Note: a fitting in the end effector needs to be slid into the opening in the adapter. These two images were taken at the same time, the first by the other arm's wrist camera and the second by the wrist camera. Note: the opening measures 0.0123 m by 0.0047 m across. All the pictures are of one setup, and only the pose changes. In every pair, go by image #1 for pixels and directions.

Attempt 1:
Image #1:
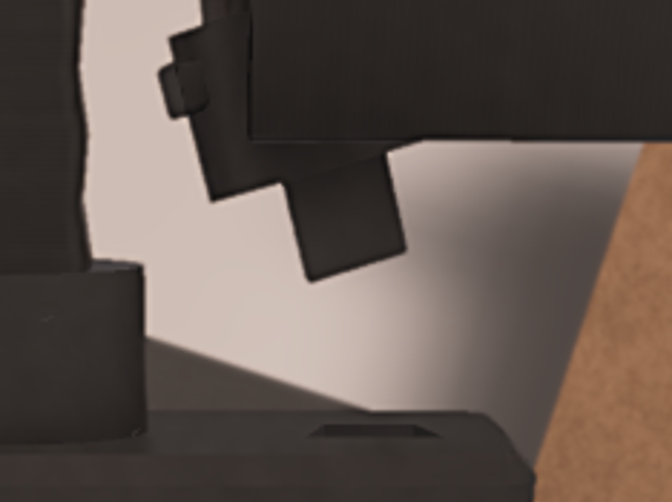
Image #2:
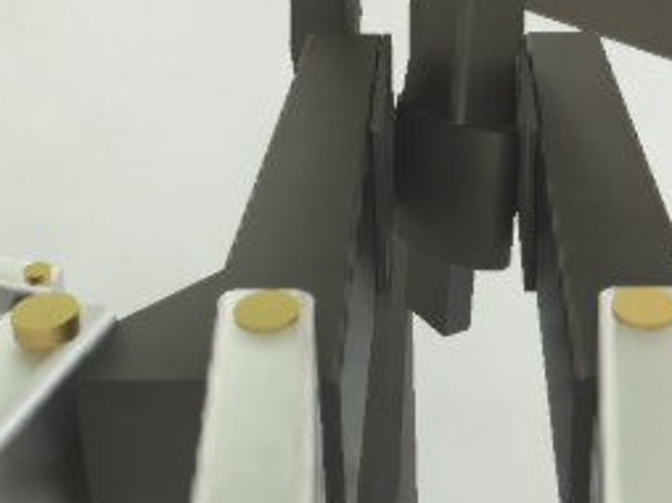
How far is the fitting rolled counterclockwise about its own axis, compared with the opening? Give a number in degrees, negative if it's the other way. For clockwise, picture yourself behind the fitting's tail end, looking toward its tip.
24
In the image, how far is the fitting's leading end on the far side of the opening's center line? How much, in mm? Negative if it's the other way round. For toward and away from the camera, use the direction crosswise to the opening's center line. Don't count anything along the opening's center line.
13.7
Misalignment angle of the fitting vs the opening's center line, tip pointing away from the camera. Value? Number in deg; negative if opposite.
-4
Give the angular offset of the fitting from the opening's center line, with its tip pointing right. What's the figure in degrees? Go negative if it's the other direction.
16
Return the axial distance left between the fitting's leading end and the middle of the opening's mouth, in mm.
11.8

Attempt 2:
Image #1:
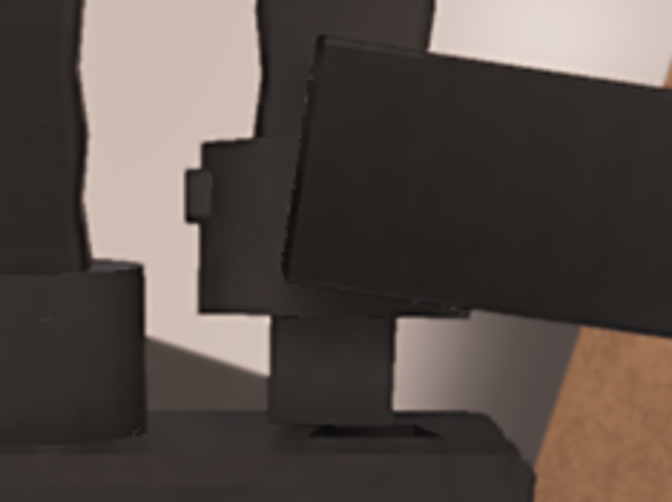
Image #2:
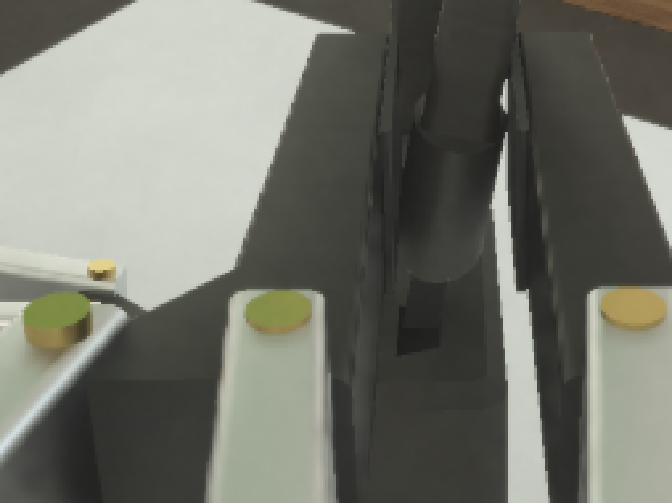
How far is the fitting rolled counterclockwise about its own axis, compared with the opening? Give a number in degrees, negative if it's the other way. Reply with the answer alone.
-4
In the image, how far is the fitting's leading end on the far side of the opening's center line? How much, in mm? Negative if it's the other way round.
0.1
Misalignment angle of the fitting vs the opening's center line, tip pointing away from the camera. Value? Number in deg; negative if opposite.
-11
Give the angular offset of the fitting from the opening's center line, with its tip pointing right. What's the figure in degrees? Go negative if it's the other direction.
0
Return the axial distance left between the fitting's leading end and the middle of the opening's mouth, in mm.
0.5

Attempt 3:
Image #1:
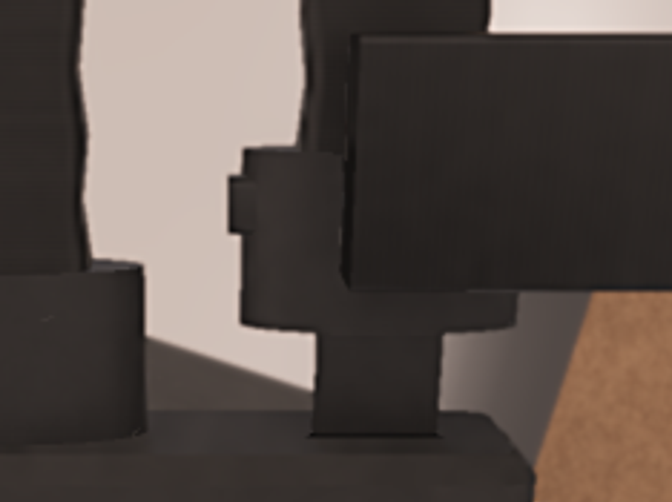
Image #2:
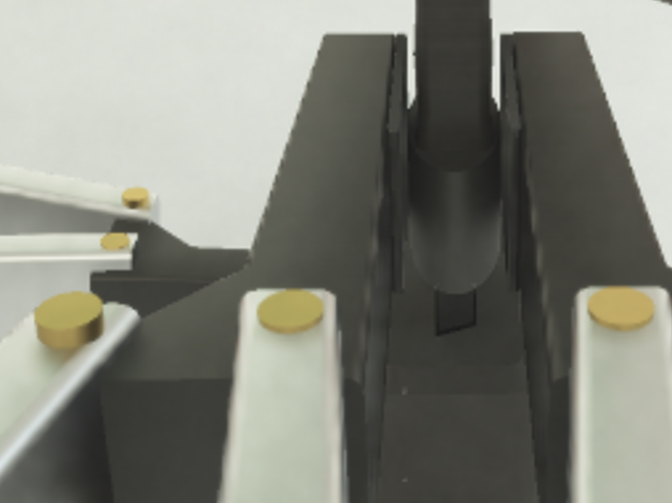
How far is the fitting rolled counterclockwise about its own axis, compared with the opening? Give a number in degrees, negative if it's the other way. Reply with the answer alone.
0
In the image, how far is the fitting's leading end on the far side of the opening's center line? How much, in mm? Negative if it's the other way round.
0.0
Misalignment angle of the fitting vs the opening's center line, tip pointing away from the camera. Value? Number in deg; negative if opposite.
0
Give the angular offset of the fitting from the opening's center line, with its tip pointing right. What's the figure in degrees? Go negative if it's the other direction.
0
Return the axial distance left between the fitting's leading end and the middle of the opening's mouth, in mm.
0.2
